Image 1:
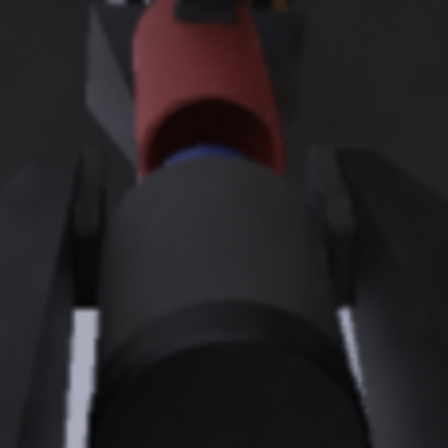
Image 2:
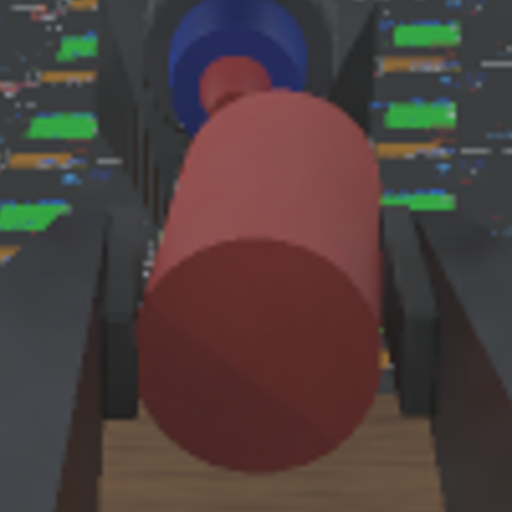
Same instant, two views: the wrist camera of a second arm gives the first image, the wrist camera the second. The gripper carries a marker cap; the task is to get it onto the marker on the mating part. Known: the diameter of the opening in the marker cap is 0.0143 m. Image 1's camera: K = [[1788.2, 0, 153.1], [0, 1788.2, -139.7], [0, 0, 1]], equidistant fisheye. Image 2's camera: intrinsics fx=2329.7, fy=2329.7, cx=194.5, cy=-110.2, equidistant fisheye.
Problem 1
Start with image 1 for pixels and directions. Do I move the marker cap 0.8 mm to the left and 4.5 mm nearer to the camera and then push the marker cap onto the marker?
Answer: Not yet. Swing the marker cap's back end 2° further from the camera, pivoting on its leading end. Then make that move, and push it straight on.
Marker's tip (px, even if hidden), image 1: (205, 177)
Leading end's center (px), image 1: (212, 160)
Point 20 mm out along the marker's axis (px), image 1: (200, 115)
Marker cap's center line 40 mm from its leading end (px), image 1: (196, 48)
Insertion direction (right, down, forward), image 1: [0.00, 0.17, -0.99]
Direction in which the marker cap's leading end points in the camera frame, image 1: [0.02, 0.20, -0.98]
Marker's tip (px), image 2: (233, 113)
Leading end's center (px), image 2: (280, 186)
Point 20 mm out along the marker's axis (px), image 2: (226, 178)
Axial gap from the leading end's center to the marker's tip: 17.5 mm
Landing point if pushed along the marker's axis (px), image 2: (281, 129)
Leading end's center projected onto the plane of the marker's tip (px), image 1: (217, 218)
